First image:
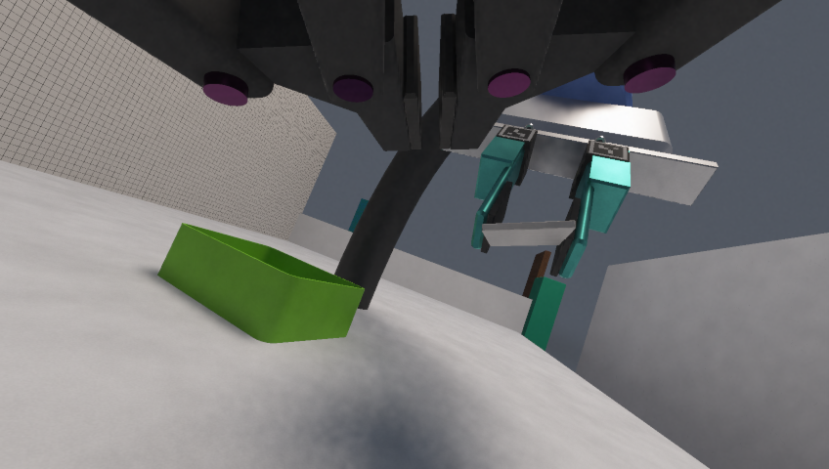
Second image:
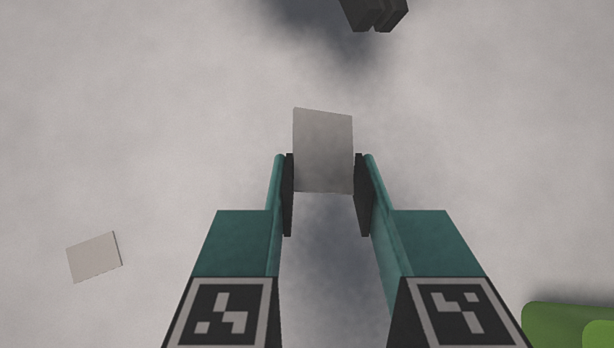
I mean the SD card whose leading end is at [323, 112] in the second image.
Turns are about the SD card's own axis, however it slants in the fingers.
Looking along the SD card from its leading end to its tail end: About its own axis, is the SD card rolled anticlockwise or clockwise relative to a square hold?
anticlockwise

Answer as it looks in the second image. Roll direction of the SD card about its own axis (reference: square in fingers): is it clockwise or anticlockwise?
clockwise

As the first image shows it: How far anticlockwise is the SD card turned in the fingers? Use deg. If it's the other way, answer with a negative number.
20
